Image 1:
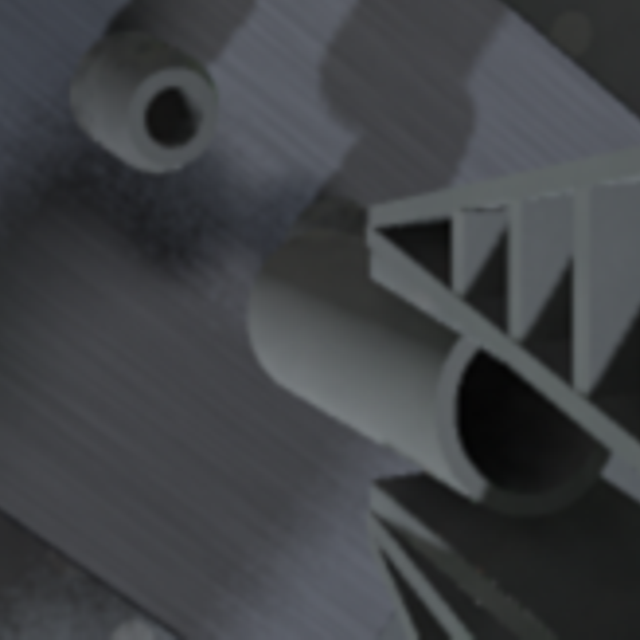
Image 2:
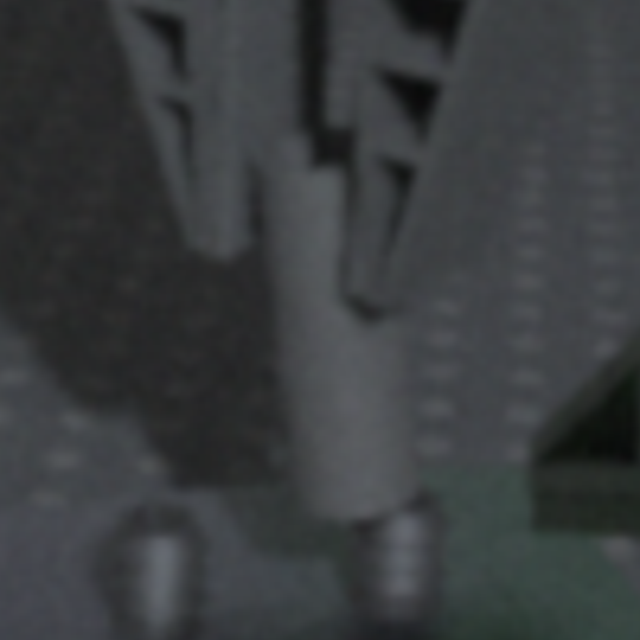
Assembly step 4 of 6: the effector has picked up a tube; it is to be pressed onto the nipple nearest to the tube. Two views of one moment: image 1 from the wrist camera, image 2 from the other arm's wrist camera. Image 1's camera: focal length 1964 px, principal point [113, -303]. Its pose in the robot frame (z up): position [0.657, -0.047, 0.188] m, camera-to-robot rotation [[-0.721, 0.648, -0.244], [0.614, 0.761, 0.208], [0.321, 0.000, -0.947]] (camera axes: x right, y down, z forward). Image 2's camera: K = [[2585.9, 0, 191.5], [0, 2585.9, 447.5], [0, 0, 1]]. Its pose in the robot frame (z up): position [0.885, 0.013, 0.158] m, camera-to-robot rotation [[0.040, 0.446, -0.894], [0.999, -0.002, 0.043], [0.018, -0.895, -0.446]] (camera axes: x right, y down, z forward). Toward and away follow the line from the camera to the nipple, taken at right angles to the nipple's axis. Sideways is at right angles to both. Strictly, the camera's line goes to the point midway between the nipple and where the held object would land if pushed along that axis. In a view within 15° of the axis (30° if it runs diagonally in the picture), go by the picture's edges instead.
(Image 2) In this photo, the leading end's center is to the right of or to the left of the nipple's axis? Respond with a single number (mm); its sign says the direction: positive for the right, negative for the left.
-5.1

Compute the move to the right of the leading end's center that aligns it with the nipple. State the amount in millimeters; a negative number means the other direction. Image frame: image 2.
5.1

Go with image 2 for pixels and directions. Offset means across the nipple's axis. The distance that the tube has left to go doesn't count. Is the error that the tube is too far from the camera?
No

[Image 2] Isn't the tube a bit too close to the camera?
Yes

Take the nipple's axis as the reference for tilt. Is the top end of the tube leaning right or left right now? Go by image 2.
Left

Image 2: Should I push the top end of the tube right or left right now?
Right
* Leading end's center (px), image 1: [322, 312]
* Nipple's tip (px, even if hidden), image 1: [393, 290]
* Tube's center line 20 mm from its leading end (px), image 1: [415, 355]
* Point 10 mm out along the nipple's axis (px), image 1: [445, 323]
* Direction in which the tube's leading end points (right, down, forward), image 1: [-0.27, 0.13, 0.96]
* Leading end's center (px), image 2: [354, 493]
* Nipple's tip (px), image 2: [400, 497]
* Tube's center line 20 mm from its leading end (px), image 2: [338, 323]
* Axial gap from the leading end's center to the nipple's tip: 4.2 mm
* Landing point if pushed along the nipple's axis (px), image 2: [353, 526]
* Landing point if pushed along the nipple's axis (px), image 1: [303, 299]

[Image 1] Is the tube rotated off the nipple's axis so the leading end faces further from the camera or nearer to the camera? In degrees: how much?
6.7 degrees further

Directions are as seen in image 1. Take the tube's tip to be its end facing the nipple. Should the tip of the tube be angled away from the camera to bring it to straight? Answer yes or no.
no

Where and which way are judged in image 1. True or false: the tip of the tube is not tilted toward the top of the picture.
True

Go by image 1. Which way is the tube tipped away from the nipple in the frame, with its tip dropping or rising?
dropping
